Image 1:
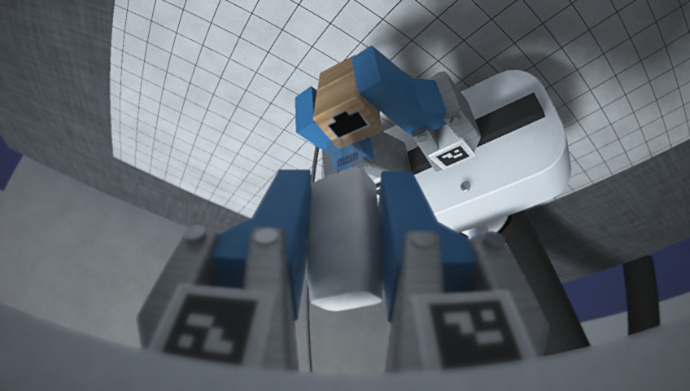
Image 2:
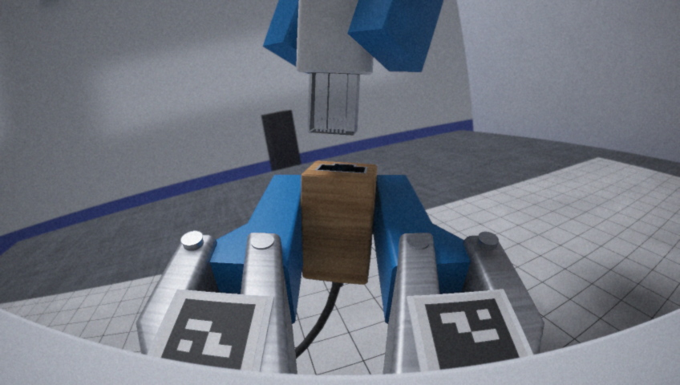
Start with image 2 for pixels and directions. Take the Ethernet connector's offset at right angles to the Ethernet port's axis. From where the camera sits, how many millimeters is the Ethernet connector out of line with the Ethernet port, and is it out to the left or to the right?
2.6 mm, to the left

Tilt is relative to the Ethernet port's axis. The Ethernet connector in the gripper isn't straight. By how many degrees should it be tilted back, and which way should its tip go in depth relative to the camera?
3°, tip toward the camera

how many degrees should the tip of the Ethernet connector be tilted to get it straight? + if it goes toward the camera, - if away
+3°
